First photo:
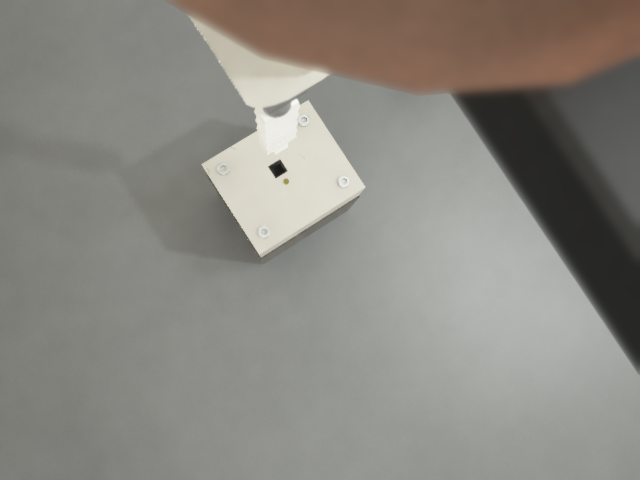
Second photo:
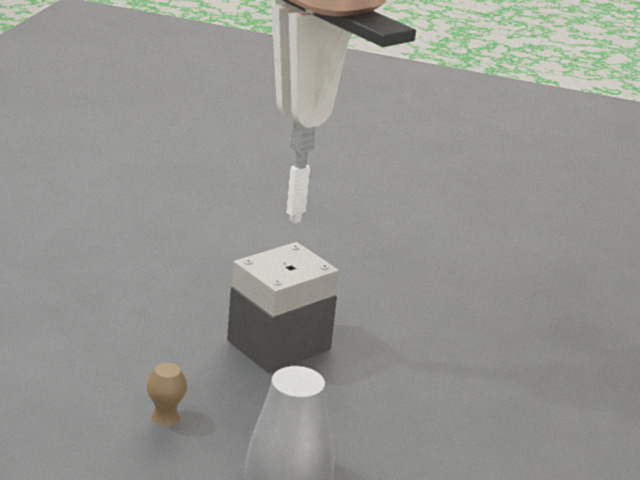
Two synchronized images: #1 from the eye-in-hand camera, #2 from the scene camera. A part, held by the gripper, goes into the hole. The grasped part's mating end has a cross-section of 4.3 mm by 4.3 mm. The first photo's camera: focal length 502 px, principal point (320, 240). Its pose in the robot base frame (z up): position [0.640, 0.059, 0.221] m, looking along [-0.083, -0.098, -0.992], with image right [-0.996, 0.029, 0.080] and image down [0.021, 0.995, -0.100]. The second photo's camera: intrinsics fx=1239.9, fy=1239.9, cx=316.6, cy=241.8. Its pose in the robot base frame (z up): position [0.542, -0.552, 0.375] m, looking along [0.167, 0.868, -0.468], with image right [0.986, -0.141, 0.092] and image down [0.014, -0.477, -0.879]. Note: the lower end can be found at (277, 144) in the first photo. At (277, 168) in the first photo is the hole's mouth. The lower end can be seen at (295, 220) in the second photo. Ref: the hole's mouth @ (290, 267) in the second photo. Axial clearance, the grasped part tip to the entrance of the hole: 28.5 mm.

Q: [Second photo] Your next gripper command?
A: It's lined up and straight, so guide it straight in.
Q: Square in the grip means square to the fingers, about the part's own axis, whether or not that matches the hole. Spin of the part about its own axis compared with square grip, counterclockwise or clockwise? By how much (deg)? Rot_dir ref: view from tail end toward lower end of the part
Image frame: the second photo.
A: 0°
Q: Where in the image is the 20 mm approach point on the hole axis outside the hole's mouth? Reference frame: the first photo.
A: (277, 152)
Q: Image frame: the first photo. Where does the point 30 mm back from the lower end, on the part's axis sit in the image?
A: (277, 106)
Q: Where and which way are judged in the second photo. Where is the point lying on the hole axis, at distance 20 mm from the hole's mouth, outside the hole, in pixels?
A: (293, 234)
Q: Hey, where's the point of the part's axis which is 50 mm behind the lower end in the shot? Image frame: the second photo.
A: (303, 132)
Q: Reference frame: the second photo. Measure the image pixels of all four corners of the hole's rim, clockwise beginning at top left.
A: (284, 267), (291, 265), (296, 268), (290, 270)
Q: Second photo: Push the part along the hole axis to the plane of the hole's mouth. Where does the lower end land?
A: (290, 267)
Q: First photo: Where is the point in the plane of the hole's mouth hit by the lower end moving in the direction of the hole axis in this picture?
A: (277, 168)
